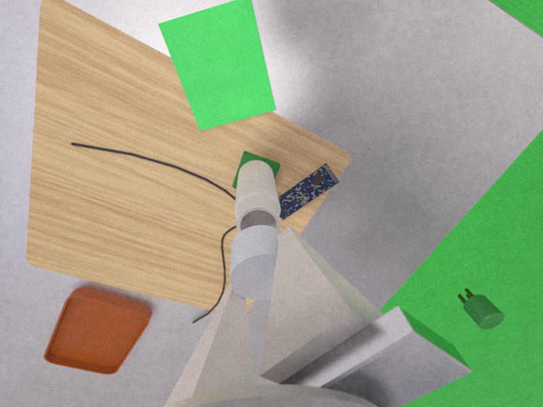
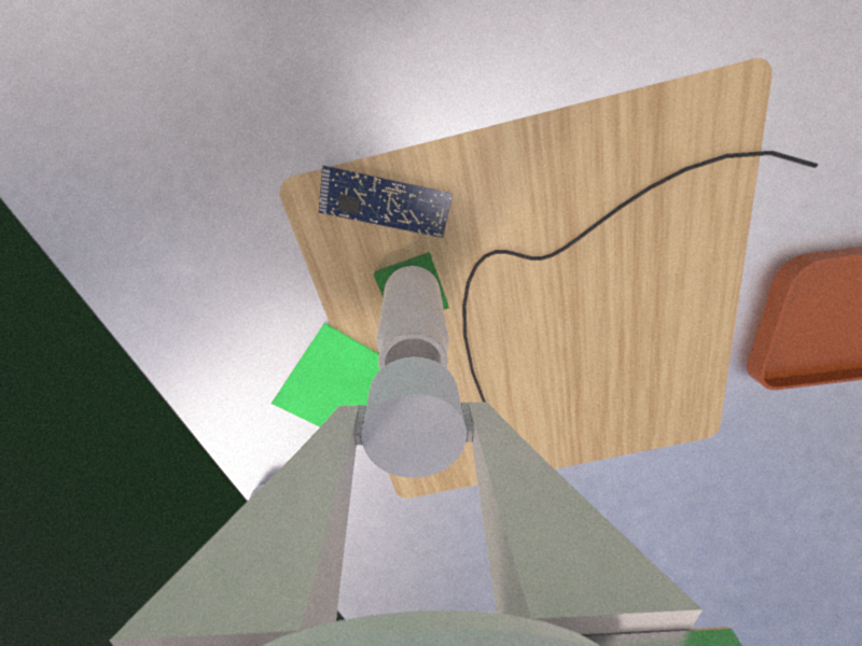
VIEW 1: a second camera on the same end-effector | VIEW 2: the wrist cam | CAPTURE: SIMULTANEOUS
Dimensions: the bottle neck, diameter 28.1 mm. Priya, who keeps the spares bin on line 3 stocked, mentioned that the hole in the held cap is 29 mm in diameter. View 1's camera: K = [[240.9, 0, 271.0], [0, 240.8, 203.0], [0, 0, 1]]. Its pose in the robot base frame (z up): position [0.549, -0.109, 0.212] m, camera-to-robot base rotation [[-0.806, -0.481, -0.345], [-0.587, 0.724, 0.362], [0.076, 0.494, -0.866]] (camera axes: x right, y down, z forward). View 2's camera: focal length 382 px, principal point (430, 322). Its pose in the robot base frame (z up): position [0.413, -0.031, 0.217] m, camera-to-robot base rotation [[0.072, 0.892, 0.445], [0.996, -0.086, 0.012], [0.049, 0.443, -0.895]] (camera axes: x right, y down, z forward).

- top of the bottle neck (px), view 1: (258, 225)
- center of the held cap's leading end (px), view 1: (259, 247)
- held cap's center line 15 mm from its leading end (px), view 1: (261, 267)
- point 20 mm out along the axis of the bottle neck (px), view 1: (259, 245)
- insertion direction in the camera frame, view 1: [-0.08, -0.49, 0.87]
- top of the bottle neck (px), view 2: (413, 363)
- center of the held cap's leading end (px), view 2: (413, 395)
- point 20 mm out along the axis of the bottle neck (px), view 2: (413, 393)
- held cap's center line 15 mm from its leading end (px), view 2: (414, 422)
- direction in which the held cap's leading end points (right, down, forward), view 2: [-0.05, -0.39, 0.92]
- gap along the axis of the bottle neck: 21.4 mm
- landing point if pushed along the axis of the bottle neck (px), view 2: (413, 363)
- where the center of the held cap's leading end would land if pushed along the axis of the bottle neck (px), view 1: (258, 225)
